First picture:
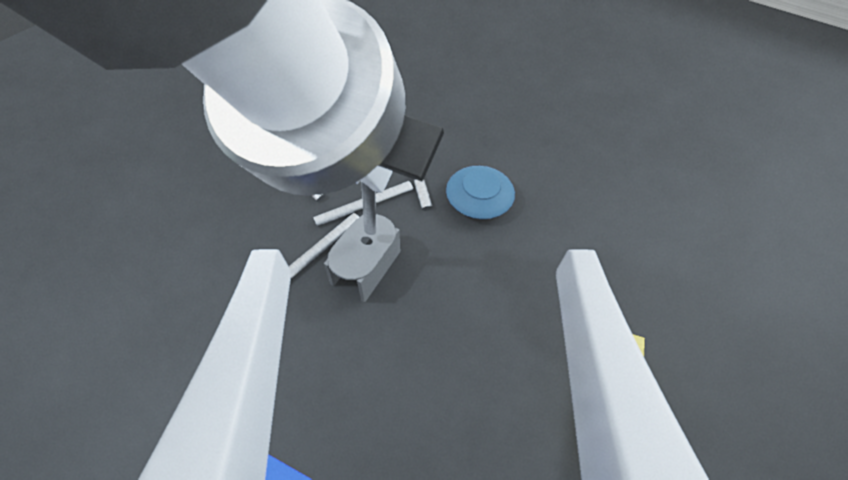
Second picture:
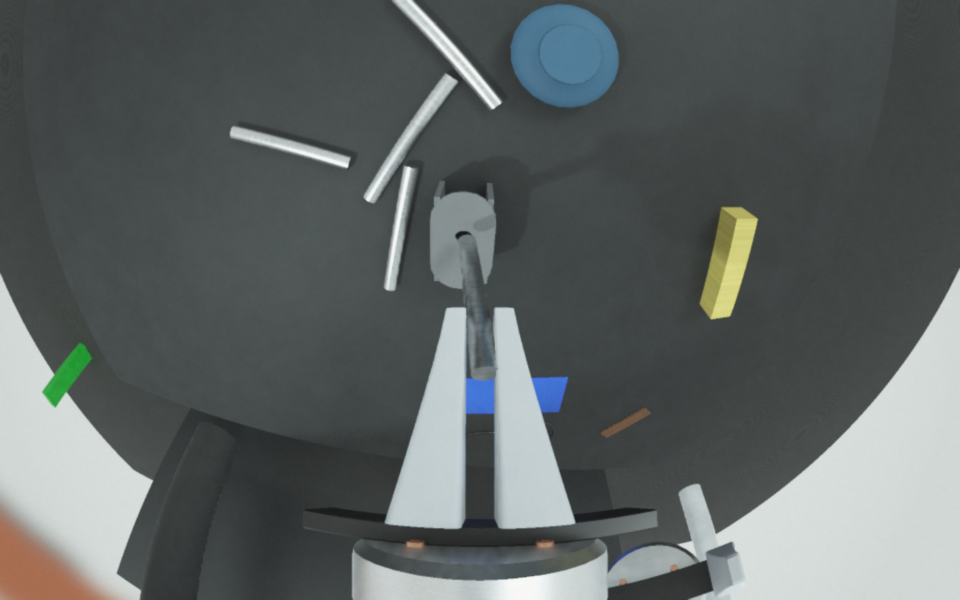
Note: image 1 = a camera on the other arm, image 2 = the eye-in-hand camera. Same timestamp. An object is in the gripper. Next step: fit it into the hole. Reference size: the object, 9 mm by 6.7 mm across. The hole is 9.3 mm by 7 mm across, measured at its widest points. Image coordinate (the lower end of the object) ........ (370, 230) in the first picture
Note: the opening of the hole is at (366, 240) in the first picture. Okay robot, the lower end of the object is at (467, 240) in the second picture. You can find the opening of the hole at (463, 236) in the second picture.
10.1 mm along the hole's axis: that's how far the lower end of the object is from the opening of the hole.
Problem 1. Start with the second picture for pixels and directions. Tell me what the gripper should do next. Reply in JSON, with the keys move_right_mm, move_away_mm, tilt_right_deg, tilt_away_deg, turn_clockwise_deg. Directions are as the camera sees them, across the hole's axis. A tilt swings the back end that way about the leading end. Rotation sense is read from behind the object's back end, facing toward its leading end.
{"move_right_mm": -1.9, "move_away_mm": 2.8, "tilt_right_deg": -6, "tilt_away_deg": -2, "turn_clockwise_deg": 4}
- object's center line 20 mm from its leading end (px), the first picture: (369, 214)
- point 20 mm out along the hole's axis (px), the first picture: (364, 223)
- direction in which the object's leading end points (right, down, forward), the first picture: [-0.08, 0.50, 0.86]
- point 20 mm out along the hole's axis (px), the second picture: (462, 254)
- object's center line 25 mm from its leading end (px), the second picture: (470, 267)
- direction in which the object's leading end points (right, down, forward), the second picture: [-0.09, -0.61, 0.79]
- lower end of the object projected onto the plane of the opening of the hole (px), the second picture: (467, 232)
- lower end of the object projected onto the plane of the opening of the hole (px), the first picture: (371, 239)
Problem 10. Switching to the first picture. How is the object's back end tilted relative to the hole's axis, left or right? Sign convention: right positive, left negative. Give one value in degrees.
3
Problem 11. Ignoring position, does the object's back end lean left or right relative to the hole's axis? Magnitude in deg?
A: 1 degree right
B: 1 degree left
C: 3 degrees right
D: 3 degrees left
C
